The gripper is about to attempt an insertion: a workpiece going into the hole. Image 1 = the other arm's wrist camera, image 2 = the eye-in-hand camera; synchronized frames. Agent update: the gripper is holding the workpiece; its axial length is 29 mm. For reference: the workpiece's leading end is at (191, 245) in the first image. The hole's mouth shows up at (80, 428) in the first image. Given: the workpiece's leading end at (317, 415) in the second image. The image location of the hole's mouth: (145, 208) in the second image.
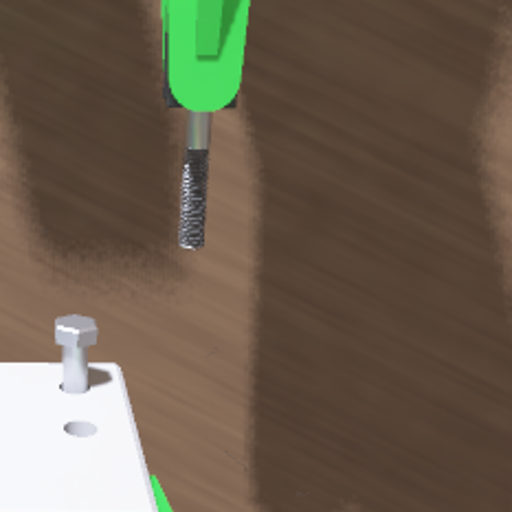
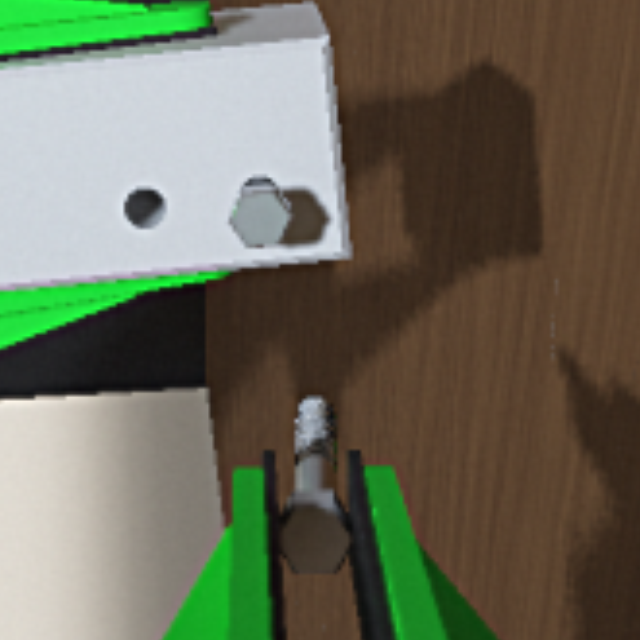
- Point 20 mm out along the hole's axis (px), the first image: (83, 295)

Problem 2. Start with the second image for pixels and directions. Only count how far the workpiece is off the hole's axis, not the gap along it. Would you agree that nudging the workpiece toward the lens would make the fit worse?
No
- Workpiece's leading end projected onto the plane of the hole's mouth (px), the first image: (184, 378)
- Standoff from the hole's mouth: 22.2 mm
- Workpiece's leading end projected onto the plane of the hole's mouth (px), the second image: (307, 346)
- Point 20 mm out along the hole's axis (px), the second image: (134, 253)
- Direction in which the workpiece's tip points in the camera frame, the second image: [0.07, -0.05, 1.00]

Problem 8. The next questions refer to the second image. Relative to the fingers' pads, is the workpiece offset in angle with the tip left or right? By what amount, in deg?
3° right
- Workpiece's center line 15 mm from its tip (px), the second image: (315, 473)
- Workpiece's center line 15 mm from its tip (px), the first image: (196, 151)
